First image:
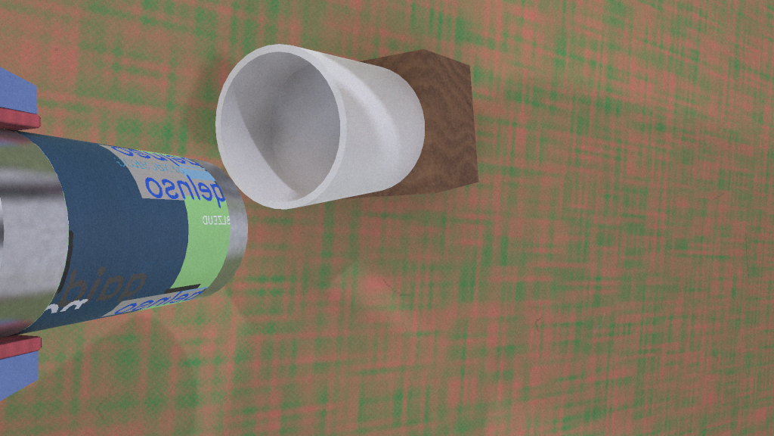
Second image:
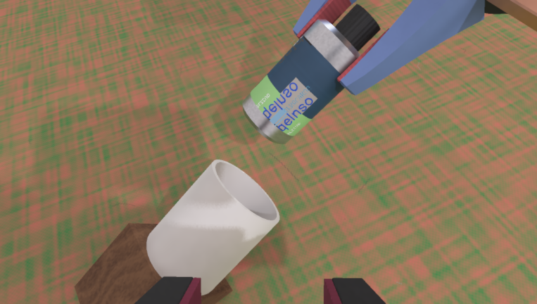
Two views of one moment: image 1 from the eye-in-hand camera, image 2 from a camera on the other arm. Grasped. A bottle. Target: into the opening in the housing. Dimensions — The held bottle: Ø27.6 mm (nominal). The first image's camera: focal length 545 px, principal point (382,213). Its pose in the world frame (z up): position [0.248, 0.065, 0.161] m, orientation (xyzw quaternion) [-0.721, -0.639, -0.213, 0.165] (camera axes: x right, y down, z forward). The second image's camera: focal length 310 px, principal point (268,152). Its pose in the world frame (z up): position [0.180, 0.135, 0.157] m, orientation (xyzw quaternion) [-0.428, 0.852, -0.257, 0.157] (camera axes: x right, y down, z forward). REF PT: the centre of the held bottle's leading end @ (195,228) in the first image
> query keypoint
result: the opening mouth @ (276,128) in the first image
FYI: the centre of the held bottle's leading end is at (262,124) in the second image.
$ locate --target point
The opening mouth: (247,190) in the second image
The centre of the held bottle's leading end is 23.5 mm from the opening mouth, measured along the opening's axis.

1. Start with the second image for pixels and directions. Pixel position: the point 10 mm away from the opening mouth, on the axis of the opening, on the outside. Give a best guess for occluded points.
(262,173)
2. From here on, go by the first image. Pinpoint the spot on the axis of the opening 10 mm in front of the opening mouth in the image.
(247,128)
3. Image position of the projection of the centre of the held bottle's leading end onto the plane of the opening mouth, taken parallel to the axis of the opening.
(270,213)
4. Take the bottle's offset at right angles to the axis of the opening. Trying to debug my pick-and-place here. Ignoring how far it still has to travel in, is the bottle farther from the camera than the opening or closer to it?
Farther
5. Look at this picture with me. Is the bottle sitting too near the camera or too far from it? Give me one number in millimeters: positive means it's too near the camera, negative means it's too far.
-4.8 mm
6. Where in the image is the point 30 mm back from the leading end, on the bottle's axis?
(59,231)
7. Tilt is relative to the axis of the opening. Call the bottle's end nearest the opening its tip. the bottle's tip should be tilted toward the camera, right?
yes
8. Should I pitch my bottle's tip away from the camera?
No.
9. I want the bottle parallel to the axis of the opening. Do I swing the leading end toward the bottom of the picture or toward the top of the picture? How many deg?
Up, 8°
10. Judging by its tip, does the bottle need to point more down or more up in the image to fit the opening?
up
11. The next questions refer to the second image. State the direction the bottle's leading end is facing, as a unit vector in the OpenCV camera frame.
[-0.68, 0.65, 0.33]
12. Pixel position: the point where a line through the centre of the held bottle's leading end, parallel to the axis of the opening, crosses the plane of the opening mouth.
(229,161)
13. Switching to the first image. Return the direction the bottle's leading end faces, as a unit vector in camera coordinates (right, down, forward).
[0.36, 0.01, 0.93]
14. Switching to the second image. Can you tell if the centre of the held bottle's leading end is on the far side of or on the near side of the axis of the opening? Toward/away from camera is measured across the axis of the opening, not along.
Far side
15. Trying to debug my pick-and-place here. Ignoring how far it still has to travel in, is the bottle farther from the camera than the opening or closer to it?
Farther
